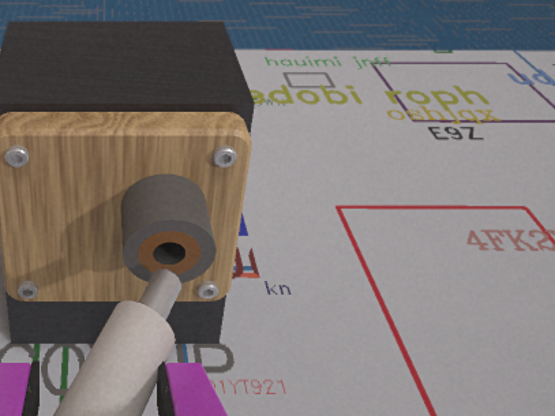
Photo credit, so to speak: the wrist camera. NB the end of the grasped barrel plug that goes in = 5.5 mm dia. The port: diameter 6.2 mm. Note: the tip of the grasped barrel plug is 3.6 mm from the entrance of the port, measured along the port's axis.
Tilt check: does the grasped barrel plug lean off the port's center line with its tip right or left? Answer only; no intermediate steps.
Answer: right
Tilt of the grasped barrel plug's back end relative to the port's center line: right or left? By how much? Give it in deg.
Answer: left, 29°
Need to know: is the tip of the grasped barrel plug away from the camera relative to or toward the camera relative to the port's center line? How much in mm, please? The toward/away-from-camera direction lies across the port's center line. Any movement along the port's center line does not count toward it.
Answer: away, 2 mm
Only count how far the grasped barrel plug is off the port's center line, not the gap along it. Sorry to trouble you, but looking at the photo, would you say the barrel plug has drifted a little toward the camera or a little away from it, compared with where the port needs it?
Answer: away
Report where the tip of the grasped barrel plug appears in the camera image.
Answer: (169, 277)
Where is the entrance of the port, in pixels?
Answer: (169, 253)
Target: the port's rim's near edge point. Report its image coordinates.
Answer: (167, 242)
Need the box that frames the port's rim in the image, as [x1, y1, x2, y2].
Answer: [153, 242, 185, 264]
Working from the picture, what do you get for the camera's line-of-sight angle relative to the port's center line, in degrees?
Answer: 50°
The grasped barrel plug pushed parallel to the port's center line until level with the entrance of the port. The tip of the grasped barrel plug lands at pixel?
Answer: (167, 261)
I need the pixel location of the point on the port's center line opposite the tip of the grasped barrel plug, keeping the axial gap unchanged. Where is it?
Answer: (171, 269)
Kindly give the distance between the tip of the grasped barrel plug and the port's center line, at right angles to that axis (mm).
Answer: 2 mm
